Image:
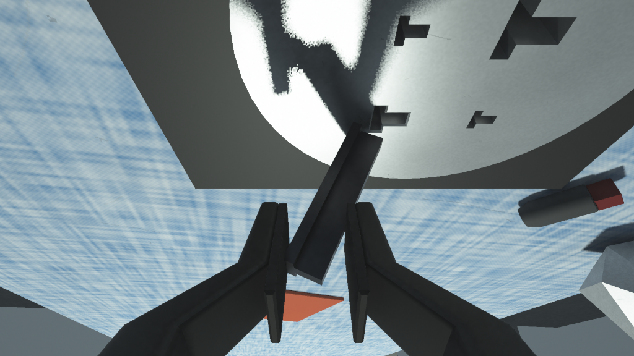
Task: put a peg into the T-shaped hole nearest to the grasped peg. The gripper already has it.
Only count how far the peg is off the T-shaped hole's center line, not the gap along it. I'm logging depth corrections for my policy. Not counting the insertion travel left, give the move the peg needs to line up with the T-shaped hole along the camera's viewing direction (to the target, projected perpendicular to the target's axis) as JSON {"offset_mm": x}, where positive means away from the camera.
{"offset_mm": -3.6}

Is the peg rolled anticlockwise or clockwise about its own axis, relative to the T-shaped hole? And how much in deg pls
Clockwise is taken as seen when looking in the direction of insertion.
0°

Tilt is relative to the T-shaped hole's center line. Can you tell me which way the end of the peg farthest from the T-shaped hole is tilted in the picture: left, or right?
Left

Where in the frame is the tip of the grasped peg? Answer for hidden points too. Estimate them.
[366, 137]

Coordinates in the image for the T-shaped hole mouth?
[389, 119]

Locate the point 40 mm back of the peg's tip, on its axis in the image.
[312, 253]

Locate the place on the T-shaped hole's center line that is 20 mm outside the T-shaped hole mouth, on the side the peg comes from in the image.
[399, 175]

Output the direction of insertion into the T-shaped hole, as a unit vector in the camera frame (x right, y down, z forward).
[0.00, -0.82, 0.57]

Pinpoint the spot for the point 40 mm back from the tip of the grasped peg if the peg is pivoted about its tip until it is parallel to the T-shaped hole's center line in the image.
[382, 266]

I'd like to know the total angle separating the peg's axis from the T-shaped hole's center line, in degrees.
24°
